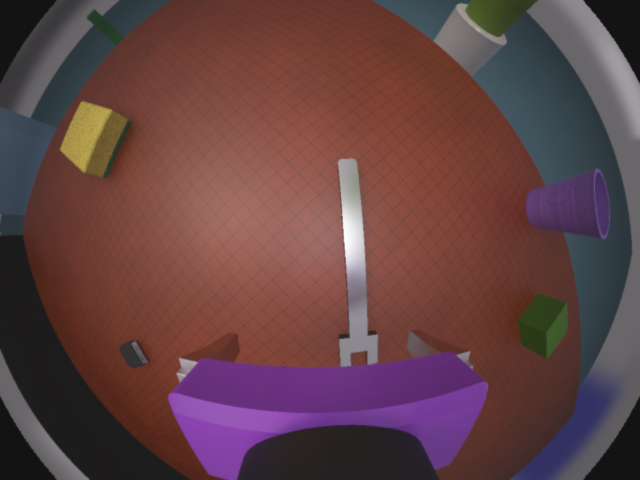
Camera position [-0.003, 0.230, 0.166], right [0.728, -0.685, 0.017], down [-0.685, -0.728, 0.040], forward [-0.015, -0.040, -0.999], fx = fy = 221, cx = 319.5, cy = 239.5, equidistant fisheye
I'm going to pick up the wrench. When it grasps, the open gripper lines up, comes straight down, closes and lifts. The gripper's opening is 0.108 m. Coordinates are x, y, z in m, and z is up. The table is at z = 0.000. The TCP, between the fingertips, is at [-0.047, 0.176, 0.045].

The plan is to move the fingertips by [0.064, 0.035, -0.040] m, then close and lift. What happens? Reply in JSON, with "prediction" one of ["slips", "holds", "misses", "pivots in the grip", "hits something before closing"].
{"prediction": "holds"}

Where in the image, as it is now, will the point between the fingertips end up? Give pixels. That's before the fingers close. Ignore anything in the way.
[353, 230]
